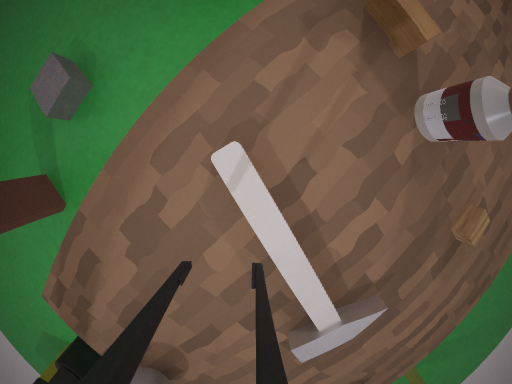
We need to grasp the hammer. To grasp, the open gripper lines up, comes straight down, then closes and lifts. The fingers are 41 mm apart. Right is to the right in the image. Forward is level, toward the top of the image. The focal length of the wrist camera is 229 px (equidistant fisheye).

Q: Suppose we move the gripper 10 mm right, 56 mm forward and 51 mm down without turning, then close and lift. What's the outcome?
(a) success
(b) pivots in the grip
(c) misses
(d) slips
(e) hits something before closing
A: b

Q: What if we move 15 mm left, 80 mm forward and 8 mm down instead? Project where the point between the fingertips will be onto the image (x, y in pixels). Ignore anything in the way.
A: (196, 142)

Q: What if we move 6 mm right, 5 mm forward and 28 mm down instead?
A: (233, 243)

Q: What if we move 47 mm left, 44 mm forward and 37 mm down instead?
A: (169, 191)

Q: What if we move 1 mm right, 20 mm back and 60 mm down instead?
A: (232, 255)
